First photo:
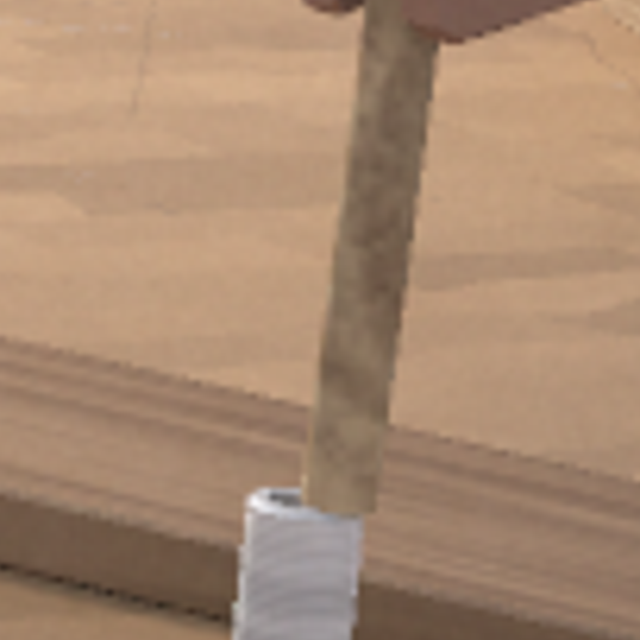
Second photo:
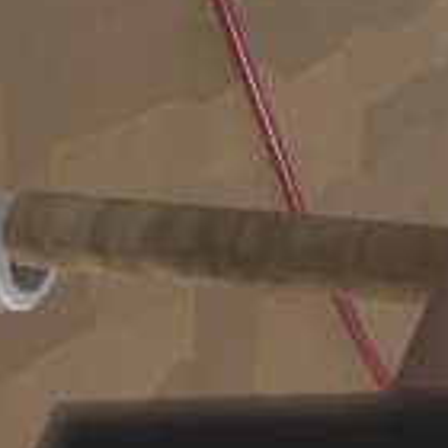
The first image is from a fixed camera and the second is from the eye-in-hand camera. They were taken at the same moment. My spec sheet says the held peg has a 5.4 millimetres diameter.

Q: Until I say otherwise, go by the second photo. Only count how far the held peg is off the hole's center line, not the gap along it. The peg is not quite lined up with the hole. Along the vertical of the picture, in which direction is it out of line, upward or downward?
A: Upward
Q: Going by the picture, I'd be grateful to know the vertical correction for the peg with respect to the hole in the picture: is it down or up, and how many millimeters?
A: Down, 1.9 mm
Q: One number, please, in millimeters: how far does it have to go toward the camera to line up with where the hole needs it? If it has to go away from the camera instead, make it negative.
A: -1.7 mm
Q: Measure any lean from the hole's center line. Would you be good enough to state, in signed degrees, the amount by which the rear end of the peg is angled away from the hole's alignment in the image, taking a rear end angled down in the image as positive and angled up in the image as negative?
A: -2°
